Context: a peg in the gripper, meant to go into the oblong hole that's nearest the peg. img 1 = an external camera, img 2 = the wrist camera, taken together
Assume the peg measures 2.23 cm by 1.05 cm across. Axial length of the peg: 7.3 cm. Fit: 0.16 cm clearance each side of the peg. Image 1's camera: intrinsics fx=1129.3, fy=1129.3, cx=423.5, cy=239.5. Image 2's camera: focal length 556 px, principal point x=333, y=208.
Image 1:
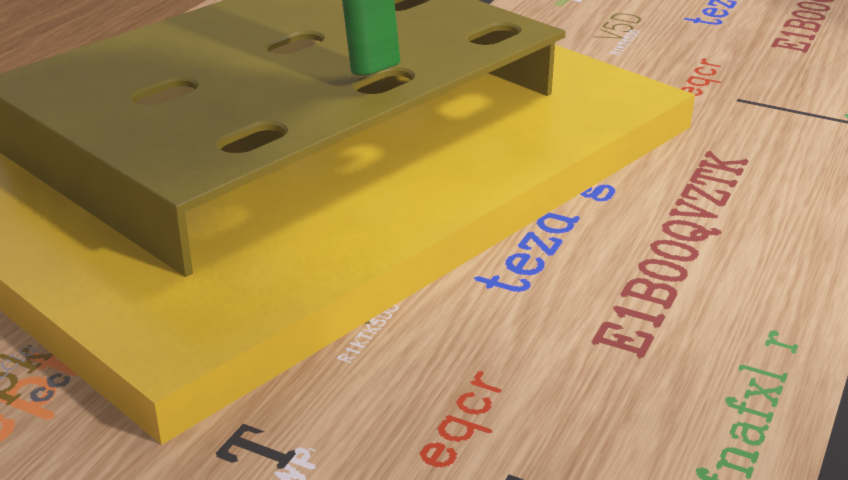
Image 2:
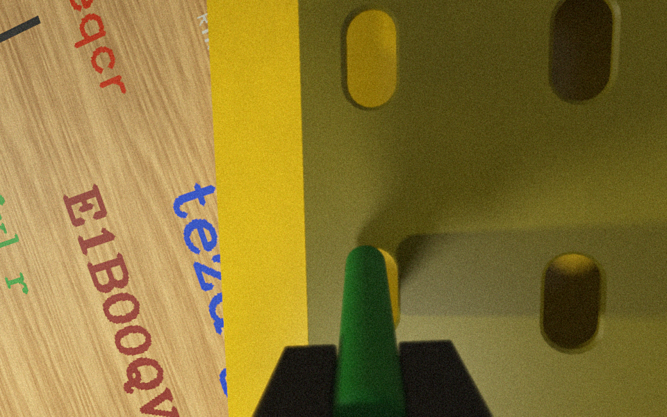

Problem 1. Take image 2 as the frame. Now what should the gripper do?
Tilt the peg's back end 11 degrees left and 3 degrees up in the image, pivoting on its tip. Shift the peg 4.2 mm down in the image. Then guide it straight in.
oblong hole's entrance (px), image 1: x=383, y=80
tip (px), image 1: x=376, y=68
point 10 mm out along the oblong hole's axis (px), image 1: x=383, y=55
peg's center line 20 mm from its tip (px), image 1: x=370, y=15
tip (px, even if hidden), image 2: x=366, y=284
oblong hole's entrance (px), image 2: x=372, y=292
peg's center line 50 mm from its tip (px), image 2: x=369, y=380
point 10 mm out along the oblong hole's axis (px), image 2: x=365, y=304
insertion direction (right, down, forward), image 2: [0.25, -0.15, 0.96]
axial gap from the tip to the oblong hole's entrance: 6.3 mm
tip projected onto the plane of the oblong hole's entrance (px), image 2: x=371, y=278
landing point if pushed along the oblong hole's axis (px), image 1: x=376, y=83
